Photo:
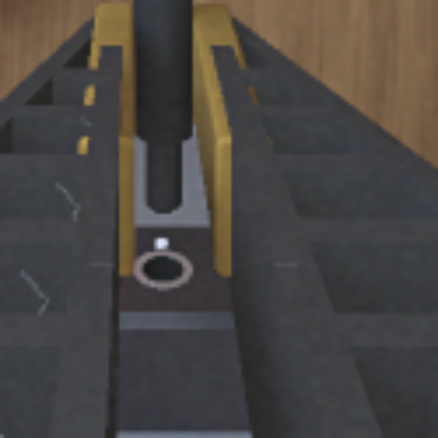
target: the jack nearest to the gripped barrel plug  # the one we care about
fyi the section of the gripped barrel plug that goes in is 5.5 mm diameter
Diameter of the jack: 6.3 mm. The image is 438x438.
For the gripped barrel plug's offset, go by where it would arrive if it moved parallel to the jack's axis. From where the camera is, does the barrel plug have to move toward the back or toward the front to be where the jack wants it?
back
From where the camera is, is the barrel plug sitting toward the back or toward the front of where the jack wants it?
front
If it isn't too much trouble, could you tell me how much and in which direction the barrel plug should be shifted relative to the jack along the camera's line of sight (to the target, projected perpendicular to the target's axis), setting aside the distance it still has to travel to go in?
2 mm away from the camera
